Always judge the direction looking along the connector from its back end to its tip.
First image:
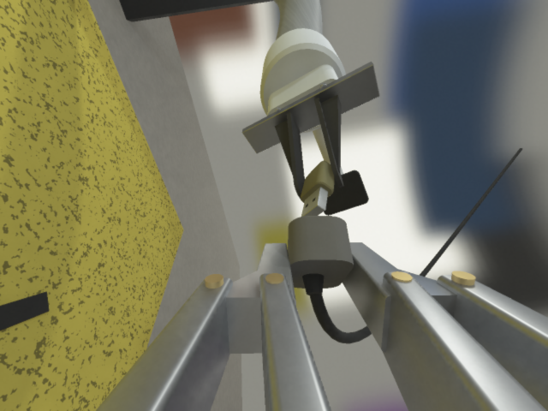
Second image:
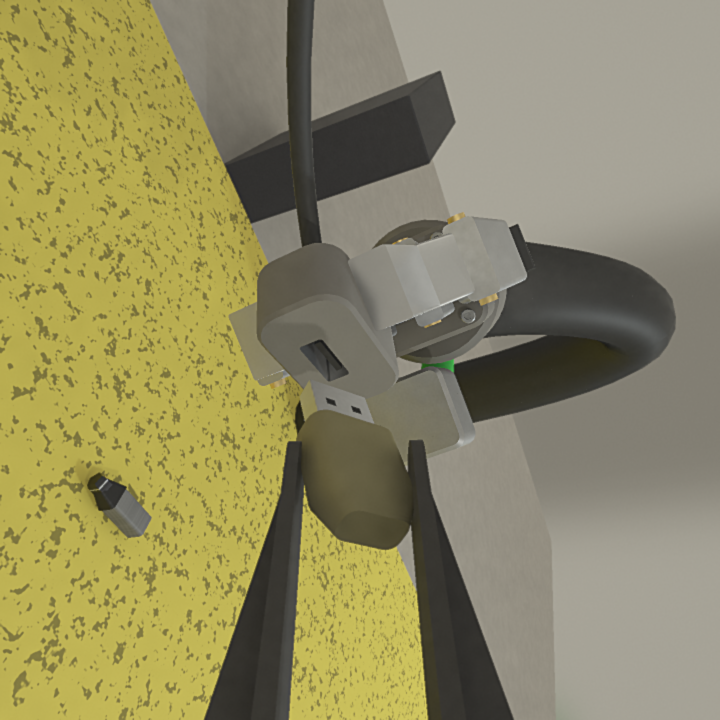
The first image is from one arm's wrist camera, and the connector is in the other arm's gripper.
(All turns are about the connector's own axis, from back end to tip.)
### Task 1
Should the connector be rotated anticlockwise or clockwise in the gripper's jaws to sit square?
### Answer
Anticlockwise
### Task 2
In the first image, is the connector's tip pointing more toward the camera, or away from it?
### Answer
Toward
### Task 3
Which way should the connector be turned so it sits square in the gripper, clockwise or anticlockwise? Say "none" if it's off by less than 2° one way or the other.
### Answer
Anticlockwise
